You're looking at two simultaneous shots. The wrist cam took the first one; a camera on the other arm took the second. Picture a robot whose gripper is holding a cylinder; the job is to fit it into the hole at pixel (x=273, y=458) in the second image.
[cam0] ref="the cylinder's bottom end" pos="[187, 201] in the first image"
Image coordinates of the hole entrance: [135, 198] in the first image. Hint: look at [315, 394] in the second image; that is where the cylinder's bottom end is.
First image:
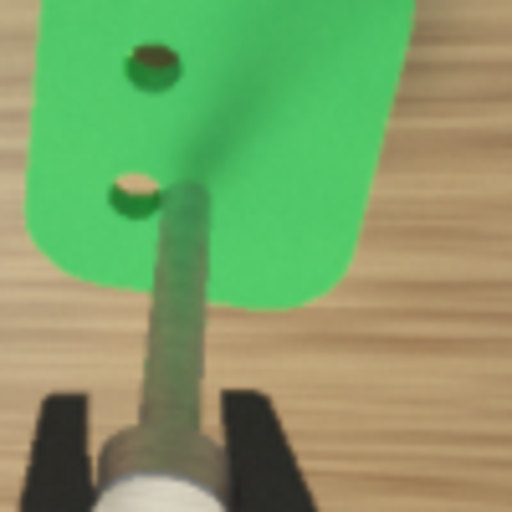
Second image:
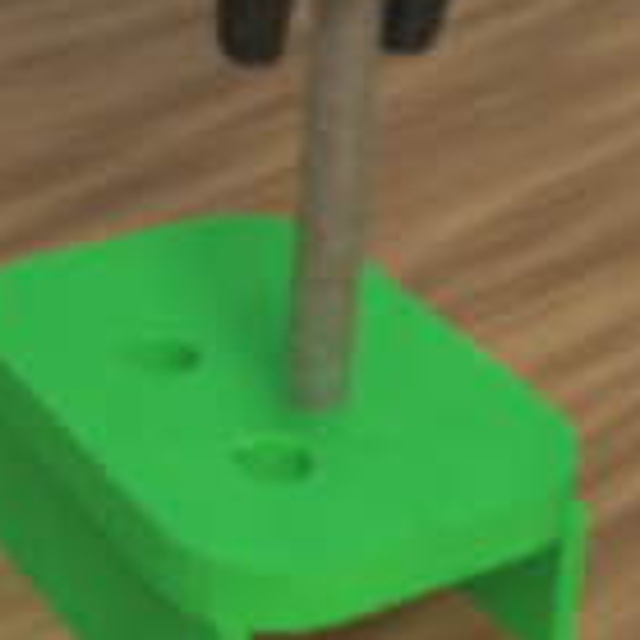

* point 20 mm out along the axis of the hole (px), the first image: [123, 287]
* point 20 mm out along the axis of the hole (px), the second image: [286, 287]
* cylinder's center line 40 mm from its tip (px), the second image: [344, 51]
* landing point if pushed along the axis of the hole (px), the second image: [313, 424]
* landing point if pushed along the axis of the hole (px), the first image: [188, 186]

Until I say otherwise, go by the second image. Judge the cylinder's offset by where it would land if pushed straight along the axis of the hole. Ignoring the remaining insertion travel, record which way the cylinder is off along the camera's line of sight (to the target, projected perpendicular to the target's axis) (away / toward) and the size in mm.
Away, 7.4 mm

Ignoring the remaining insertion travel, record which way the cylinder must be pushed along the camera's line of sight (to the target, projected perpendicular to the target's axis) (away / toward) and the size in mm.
Toward, 7.4 mm
